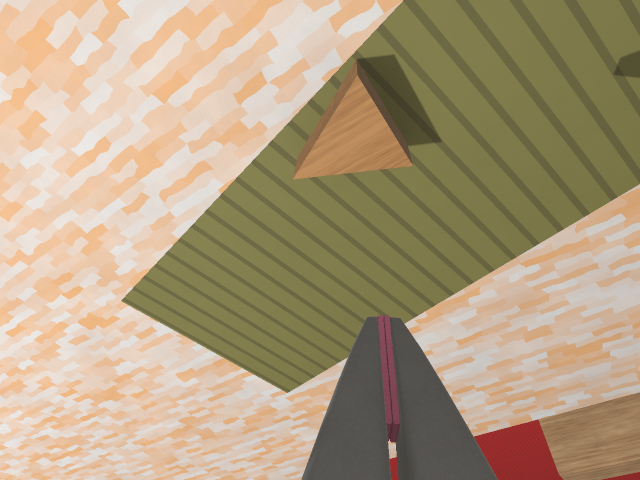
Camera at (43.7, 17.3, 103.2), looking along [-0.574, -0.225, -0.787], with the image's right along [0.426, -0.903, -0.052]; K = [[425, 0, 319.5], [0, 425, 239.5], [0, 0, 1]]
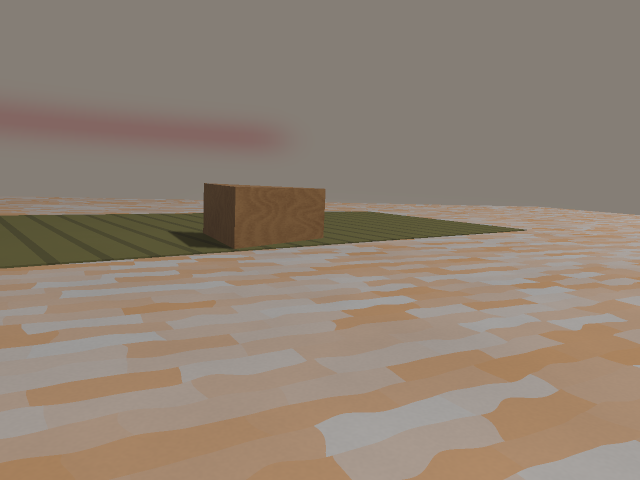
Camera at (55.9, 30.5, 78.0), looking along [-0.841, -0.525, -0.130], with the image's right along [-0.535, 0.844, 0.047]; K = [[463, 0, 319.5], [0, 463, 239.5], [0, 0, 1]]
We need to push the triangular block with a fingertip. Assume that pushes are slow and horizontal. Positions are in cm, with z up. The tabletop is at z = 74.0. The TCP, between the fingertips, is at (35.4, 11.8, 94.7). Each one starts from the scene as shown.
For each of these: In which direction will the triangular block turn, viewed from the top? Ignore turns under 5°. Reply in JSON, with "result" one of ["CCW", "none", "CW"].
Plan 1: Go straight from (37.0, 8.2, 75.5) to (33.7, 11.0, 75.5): {"result": "none"}
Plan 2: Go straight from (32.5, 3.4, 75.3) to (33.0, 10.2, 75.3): {"result": "CCW"}
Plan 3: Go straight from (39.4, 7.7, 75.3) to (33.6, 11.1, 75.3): {"result": "none"}
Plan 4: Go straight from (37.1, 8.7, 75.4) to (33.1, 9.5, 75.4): {"result": "CW"}
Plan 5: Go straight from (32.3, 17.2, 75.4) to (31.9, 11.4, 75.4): {"result": "CCW"}
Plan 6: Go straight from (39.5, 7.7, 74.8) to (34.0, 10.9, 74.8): {"result": "none"}
